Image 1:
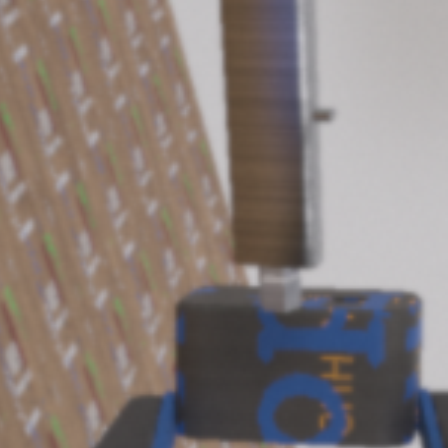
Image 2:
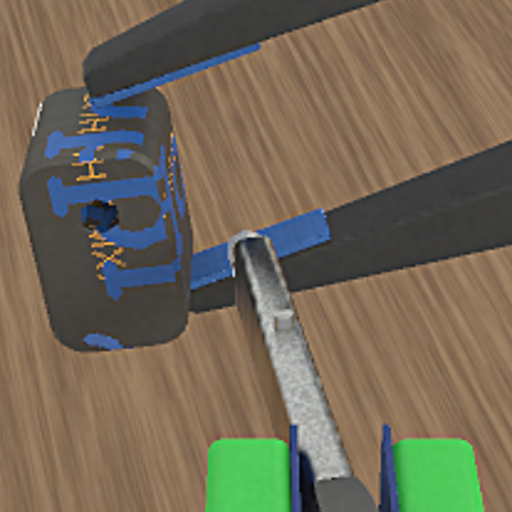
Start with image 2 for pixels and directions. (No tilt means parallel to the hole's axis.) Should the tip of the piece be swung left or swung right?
It should be swung right.

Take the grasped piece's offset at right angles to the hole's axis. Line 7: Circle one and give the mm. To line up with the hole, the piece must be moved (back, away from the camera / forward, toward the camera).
Forward, toward the camera, 1.1 mm

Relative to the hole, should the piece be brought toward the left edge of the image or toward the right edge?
It should be brought toward the left edge.

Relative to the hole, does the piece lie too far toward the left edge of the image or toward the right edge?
It lies too far toward the right edge.

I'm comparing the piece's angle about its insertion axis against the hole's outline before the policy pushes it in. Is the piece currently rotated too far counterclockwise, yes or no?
No.

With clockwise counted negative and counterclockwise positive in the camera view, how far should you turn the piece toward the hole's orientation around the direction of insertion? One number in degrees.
+8°

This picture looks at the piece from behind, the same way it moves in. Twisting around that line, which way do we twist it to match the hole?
Counterclockwise.

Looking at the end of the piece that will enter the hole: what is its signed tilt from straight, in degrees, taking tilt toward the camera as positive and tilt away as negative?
-2°

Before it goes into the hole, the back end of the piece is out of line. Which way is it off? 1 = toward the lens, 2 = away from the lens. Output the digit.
1

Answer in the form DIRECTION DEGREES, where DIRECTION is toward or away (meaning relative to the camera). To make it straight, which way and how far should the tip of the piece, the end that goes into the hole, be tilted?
toward 2
